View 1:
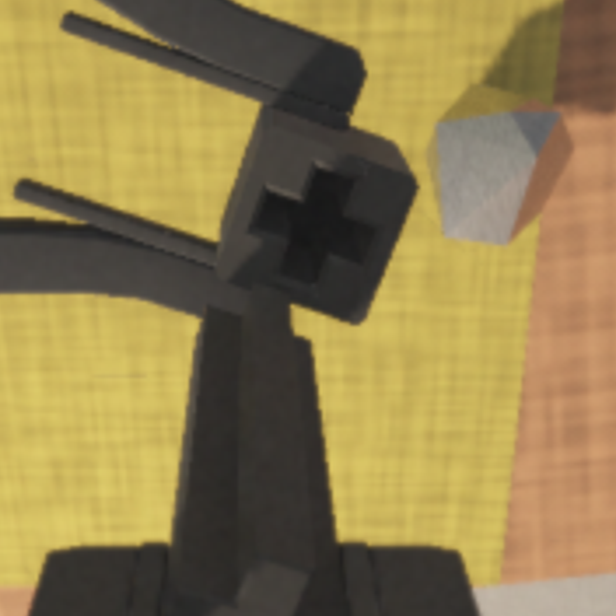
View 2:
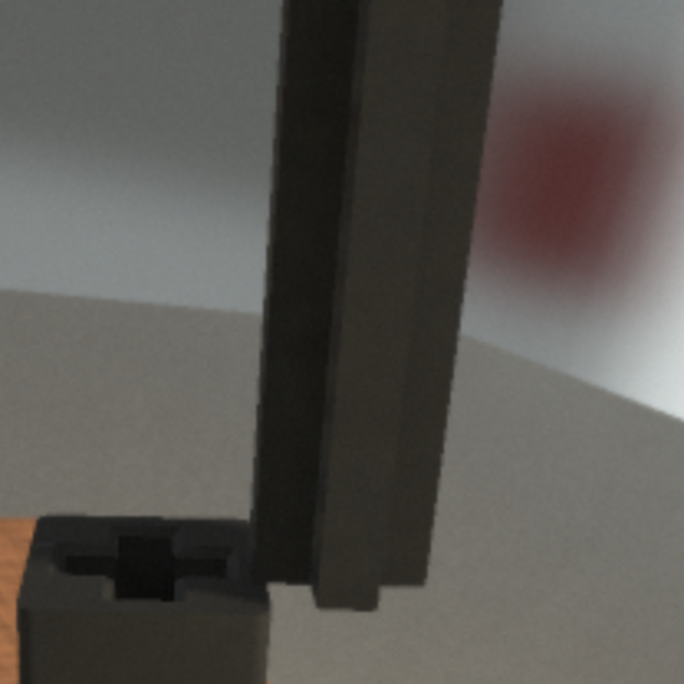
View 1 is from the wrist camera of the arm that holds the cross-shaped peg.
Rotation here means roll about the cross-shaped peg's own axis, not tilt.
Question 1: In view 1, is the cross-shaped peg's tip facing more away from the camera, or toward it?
Away
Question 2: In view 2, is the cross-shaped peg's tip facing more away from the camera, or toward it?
Away
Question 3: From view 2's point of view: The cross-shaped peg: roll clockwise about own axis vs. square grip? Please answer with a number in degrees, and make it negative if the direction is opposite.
19.5
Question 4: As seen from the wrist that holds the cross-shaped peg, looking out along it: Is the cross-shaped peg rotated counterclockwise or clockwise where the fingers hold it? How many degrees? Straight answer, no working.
Clockwise, 19.5 deg
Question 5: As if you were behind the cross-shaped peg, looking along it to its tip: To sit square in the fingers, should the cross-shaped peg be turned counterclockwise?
Yes
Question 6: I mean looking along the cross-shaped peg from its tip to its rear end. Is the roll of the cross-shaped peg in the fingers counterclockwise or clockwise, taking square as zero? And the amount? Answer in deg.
Counterclockwise, 19.5 deg
